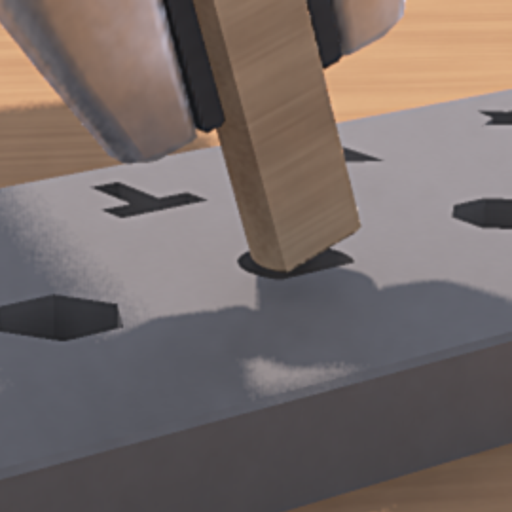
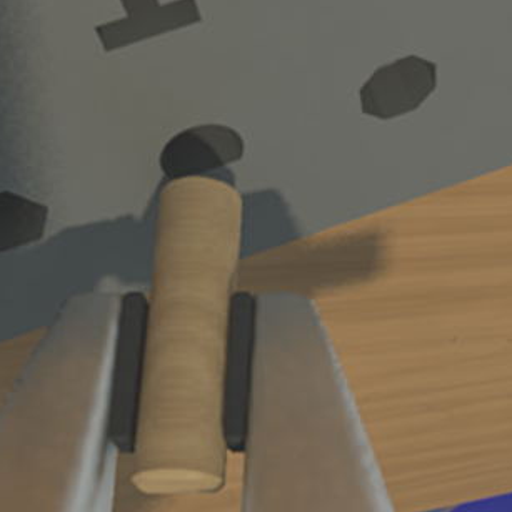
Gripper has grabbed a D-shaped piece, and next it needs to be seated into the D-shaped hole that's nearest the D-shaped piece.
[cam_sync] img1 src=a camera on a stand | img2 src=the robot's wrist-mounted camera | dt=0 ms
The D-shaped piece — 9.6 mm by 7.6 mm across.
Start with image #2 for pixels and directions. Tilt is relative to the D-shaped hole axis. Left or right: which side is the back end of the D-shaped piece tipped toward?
Left
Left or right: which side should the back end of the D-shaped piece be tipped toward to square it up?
Right
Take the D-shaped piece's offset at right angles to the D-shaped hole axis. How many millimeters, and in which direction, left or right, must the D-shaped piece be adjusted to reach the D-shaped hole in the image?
1.6 mm, right
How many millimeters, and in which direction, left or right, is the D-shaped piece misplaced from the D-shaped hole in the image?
1.6 mm, left
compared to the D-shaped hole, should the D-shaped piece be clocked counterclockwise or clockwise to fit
counterclockwise
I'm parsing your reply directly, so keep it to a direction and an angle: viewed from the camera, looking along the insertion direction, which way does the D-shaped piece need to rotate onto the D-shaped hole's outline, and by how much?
counterclockwise 5°
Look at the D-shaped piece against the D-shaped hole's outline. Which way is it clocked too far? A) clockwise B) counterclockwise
A
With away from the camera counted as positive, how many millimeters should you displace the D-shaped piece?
-3.6 mm
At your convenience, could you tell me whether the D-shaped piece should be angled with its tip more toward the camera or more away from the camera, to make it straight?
Away
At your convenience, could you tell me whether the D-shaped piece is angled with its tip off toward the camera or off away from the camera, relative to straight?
Toward
